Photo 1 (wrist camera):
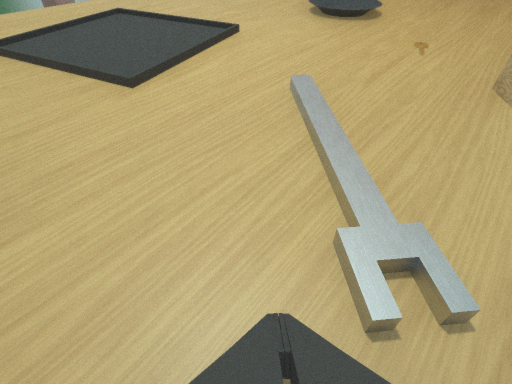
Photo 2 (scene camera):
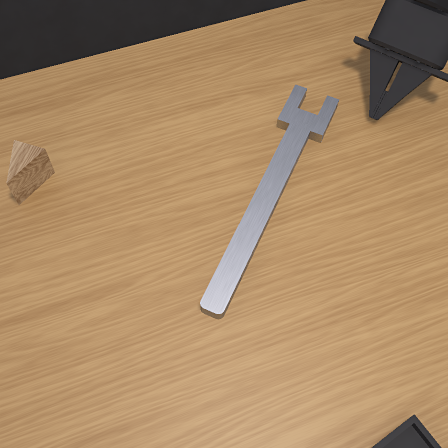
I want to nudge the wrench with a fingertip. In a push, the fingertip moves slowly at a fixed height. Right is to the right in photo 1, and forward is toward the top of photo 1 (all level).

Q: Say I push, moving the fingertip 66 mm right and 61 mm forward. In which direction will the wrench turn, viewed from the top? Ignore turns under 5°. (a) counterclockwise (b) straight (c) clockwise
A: a

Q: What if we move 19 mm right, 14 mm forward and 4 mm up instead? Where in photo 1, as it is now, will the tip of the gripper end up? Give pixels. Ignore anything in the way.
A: (315, 290)

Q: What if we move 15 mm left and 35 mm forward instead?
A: (246, 259)

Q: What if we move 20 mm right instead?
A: (320, 324)
